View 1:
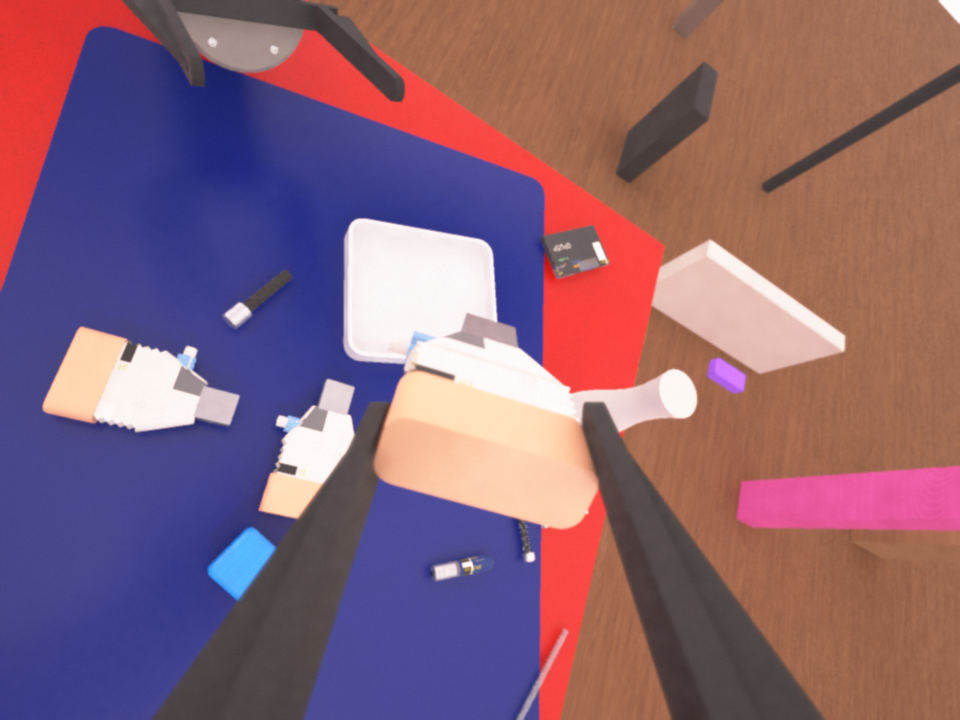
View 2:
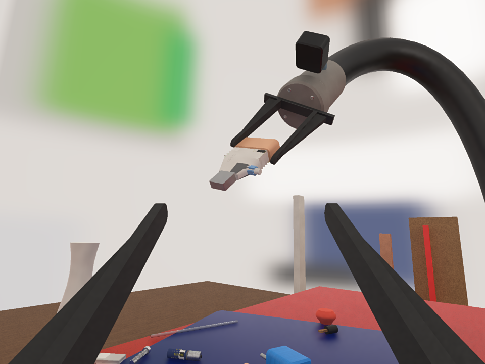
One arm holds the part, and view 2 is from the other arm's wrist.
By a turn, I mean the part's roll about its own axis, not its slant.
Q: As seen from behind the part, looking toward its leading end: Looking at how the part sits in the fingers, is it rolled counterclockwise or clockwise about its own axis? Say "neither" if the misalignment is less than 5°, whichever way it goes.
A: clockwise
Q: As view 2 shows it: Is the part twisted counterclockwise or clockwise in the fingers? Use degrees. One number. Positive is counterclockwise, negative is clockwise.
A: 19
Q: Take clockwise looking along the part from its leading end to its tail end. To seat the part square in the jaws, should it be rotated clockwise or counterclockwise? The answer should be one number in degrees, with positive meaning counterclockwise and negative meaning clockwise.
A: -19
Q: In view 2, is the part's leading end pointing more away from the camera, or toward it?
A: toward
